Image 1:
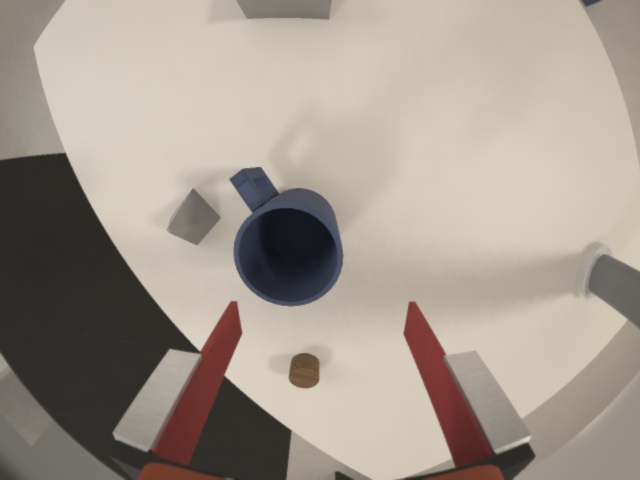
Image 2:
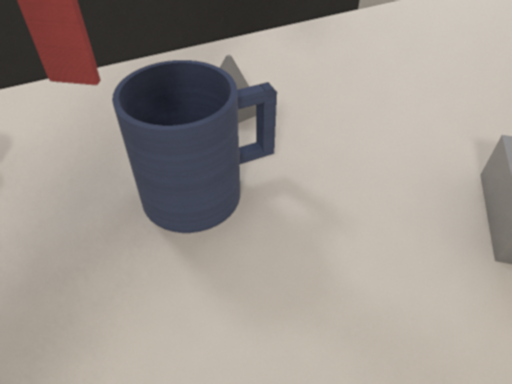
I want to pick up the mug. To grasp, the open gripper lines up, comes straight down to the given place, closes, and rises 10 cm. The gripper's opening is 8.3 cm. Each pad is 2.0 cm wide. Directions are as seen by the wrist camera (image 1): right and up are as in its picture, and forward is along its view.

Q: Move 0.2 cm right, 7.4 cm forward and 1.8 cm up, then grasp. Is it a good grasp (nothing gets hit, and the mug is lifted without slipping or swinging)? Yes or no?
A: No

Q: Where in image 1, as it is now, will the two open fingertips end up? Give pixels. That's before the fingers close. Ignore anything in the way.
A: (269, 266) and (378, 267)
